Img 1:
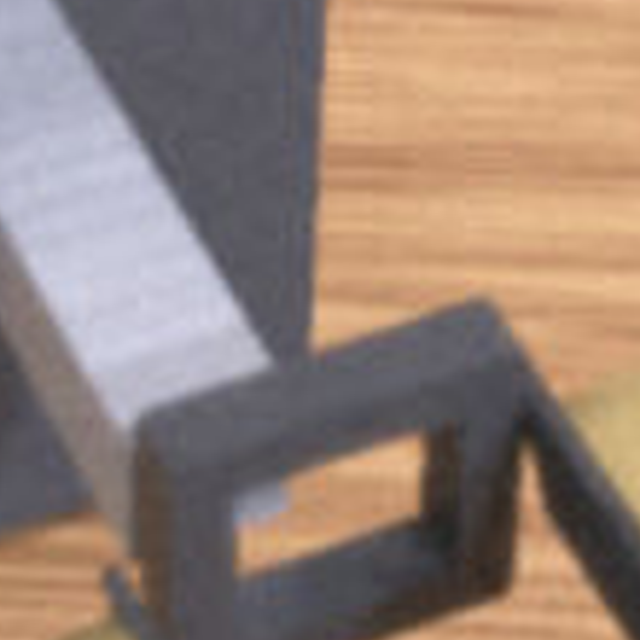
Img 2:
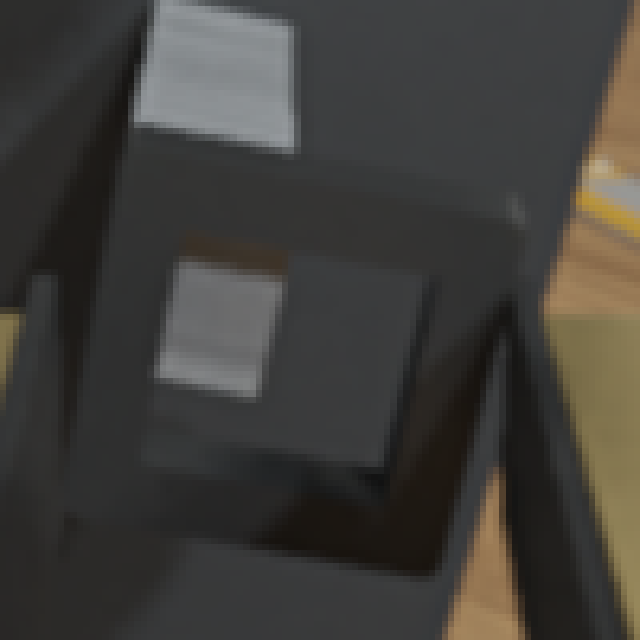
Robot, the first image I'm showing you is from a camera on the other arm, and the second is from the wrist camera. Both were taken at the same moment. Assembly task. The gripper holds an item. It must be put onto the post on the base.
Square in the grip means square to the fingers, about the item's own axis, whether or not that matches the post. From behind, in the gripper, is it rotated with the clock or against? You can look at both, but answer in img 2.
with

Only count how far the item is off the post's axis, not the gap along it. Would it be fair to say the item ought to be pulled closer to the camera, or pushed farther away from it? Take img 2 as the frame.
pulled

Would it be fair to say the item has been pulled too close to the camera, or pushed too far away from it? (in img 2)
pushed

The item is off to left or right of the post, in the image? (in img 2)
Right

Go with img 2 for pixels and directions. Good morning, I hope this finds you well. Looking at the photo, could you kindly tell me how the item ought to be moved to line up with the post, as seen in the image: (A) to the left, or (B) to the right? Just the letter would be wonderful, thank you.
A

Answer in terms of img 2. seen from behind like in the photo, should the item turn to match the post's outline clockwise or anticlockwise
clockwise

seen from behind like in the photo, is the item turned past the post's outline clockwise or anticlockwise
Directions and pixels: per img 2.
anticlockwise

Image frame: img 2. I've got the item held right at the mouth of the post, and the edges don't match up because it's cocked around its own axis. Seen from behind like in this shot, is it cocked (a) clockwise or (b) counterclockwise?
b
